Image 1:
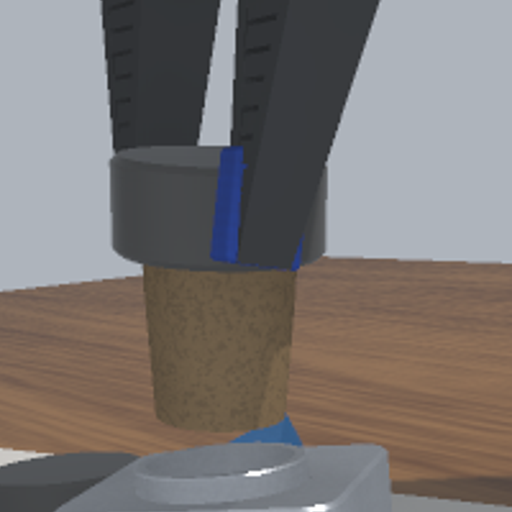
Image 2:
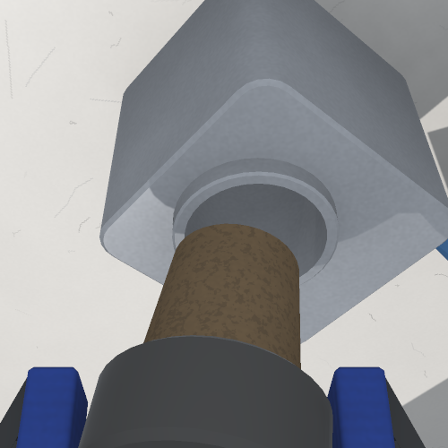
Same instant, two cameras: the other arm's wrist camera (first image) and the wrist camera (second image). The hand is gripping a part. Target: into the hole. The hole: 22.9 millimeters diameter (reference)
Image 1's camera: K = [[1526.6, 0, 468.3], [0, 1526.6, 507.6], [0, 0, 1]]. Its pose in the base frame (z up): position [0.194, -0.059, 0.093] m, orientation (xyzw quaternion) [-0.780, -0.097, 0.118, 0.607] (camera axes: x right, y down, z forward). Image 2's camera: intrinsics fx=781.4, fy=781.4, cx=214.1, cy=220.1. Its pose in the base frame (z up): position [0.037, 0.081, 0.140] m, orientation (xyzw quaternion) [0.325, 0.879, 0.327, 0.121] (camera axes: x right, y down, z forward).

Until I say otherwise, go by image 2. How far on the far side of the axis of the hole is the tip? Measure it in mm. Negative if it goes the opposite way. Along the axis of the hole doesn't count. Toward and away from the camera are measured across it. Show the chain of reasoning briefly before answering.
Image 2: tip at (235, 269), hole at (255, 239)
Image 1: tip at (221, 414), hole at (221, 459)
Let g be the gap along the axis, d the offset away from image 2's camera, and s the offset to the right in image 2
s ≈ -3.3 mm
In image 2 it looks 4.4 mm out along the axis: 0.67 g + 0.74 d + 0.01 s = 4.4
In image 1 it looks 6.7 mm out along the axis: 0.98 g + 0.08 d + 0.17 s = 6.7
Solving: g = 7.5 mm, d = -0.8 mm
Final answer: -0.8
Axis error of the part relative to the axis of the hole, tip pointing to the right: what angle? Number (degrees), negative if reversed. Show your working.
Tip at (235, 269)
30 mm back along its center line: (207, 444)
If it were straight, that would be at (240, 440)
The difference has a component of 33.3 px to the left
At about 8.04 px/mm, that's 33.3 / 8.04 = 4.1 mm
Its rear end leans asin(4.1 / 30) = 8° that way, so its tip points to the right
Final answer: 8
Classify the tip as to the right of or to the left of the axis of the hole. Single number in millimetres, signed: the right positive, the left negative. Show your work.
Tip at (235, 269), hole at (255, 239)
Gap along the axis ≈ 7.5 mm
Pushed straight in, it lands at (234, 236)
Its miss has a component of 20.8 px to the left
Scale that way ≈ 6.25 px/mm
Offset = 20.8 / 6.25 = 3.3 mm
Final answer: -3.3
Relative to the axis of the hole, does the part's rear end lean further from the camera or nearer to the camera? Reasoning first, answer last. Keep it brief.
If it were straight, the part would be seen about 44° from end-on
It's seen about 47° from end-on
Its rear end leans 47 - 44 = 3° further from the camera, so its tip points nearer to the camera
Final answer: further
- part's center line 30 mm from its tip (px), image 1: (219, 214)
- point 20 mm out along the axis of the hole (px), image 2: (261, 335)
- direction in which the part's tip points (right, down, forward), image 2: [0.14, -0.68, 0.72]
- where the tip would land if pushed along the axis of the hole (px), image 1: (226, 463)
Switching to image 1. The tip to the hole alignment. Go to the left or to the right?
left
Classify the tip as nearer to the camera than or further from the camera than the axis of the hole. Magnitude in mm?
nearer, 3.4 mm
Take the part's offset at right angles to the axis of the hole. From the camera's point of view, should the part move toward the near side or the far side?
Toward the far side.
